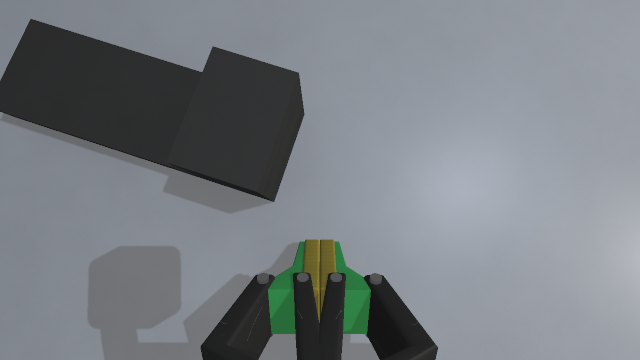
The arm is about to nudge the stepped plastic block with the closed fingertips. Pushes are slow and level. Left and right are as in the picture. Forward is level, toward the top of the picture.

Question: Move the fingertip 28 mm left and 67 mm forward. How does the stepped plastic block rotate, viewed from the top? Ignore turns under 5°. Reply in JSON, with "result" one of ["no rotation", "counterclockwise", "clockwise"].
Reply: {"result": "counterclockwise"}

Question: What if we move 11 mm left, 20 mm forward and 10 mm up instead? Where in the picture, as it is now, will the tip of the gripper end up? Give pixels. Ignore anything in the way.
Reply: [295, 219]
